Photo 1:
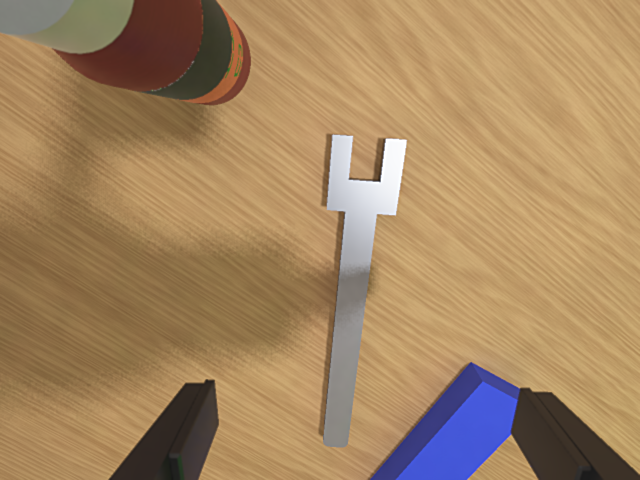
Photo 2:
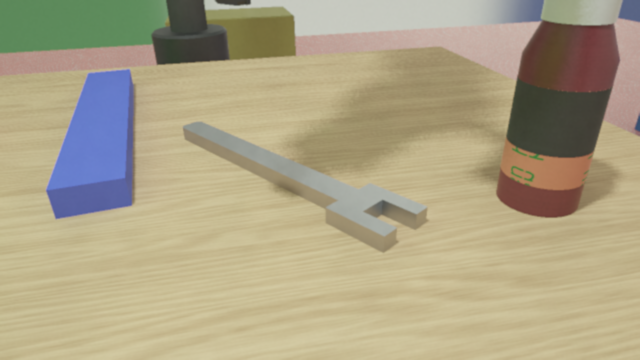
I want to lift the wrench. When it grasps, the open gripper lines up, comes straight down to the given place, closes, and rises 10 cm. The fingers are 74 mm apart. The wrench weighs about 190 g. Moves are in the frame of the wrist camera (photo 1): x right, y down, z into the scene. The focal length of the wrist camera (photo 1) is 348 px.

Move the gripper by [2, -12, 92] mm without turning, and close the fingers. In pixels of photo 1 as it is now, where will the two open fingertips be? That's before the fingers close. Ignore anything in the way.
[273, 295] and [416, 298]

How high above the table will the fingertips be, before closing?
4 mm

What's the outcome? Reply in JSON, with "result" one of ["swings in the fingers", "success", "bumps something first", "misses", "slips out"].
{"result": "success"}

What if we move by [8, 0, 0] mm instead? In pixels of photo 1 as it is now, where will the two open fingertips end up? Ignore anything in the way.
[247, 401] and [544, 409]

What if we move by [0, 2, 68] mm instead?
[262, 335] and [428, 339]

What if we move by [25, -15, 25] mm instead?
[318, 319] and [549, 324]

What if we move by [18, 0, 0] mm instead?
[288, 401] and [586, 409]

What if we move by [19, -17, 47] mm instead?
[303, 302] and [496, 306]

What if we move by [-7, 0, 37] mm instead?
[228, 353] and [435, 358]

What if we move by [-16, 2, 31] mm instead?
[196, 364] and [414, 369]

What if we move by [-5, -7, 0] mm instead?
[199, 374] and [495, 382]
